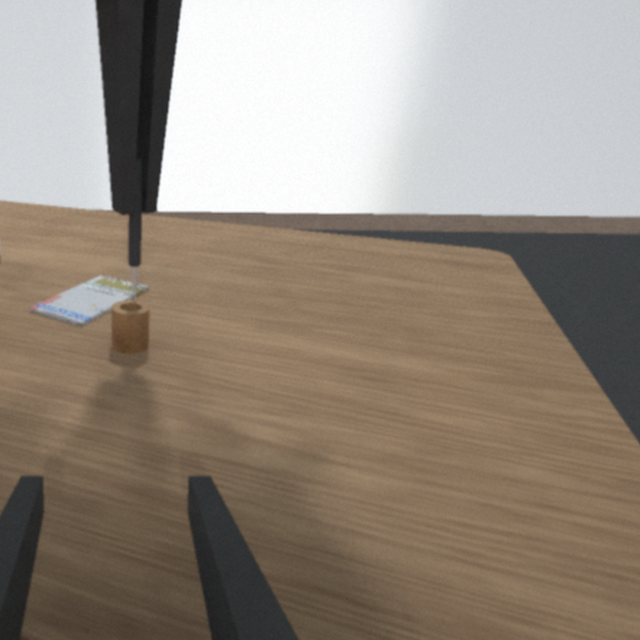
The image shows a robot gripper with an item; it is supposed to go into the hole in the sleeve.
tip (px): (134, 301)
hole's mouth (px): (130, 307)
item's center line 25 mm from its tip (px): (134, 250)
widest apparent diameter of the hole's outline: 22 px
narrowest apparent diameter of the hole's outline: 8 px
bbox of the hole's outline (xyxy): [119, 302, 141, 311]
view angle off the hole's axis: 68°
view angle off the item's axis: 69°

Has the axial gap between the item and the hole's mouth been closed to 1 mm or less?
yes
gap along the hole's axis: 0 mm
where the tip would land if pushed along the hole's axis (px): (134, 301)
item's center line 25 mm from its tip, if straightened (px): (135, 250)

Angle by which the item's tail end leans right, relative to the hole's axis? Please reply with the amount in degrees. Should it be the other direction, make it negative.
-1

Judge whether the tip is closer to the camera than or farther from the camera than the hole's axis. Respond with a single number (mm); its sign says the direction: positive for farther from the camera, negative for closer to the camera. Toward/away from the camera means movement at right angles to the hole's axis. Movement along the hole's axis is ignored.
7

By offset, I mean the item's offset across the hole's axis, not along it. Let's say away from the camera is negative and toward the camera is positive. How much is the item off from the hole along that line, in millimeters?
-7 mm
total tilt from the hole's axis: 1°
